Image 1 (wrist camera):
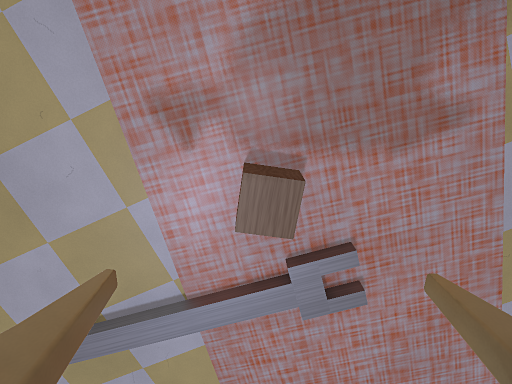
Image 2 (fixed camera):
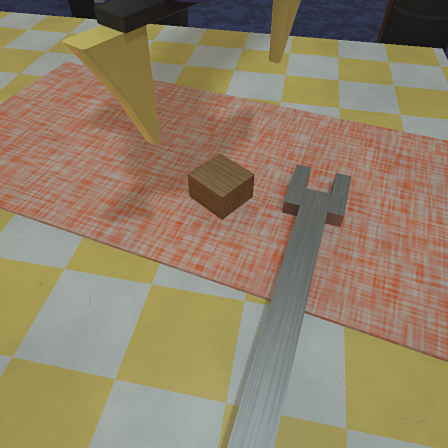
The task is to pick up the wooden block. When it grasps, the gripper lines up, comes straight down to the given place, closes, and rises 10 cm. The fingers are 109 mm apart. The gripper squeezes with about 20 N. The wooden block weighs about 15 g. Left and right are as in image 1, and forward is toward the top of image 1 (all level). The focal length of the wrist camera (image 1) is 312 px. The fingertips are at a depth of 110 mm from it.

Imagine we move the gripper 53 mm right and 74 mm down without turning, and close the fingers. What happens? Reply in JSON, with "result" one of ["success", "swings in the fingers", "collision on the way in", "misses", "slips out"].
{"result": "collision on the way in"}

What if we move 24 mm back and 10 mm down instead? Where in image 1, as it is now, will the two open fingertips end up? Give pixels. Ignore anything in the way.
[135, 312] and [401, 314]

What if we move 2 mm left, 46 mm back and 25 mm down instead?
[147, 329] and [375, 331]

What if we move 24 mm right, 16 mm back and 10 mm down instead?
[193, 294] and [463, 297]

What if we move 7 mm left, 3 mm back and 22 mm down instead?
[122, 251] and [380, 255]

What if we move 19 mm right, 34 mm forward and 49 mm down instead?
[190, 150] and [423, 156]
